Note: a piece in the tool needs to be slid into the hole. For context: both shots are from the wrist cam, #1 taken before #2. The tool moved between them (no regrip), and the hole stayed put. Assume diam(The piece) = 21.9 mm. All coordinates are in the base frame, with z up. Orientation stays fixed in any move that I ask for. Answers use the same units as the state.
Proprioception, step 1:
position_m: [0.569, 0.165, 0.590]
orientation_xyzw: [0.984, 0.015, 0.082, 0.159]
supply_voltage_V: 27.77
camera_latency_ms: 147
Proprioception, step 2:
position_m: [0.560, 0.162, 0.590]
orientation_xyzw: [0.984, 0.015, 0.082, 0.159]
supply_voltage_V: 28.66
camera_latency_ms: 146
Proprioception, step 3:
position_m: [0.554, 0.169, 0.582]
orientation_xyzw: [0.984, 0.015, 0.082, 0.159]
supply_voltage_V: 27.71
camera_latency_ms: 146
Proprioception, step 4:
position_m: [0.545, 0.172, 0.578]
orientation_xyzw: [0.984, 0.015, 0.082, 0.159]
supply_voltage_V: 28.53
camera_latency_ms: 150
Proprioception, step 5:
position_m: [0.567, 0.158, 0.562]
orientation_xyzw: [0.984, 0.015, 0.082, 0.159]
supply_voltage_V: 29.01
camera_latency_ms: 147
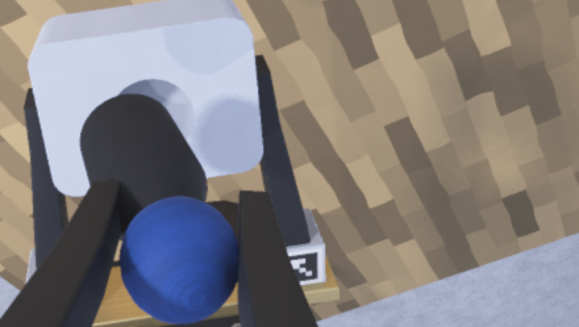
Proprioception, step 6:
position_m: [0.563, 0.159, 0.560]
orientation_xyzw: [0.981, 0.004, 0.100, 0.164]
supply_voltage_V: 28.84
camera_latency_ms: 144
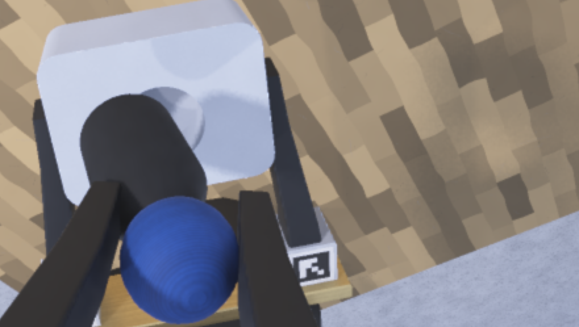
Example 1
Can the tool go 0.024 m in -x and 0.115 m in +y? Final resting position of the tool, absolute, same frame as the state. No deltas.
[0.539, 0.274, 0.560]

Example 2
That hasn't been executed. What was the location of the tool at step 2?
[0.560, 0.162, 0.590]

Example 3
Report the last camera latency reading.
144 ms
